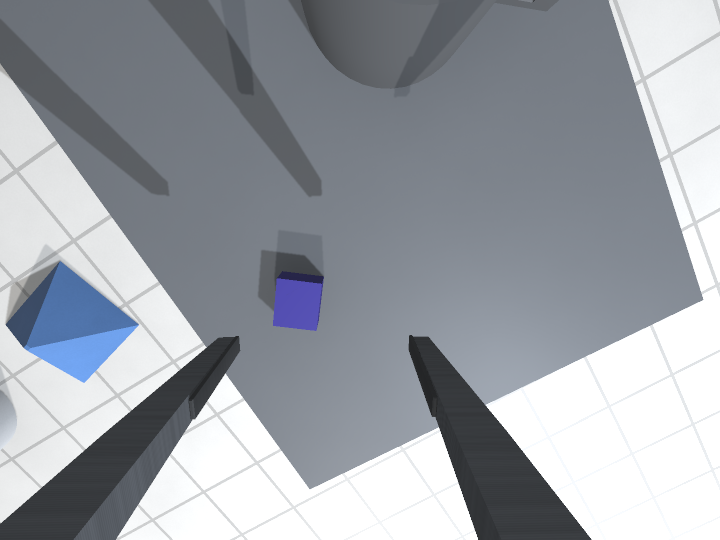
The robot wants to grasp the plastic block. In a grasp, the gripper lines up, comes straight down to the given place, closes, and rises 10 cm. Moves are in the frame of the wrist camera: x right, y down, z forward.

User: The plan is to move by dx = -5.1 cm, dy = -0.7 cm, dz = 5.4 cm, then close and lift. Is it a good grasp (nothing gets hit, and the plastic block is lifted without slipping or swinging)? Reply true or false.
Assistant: false
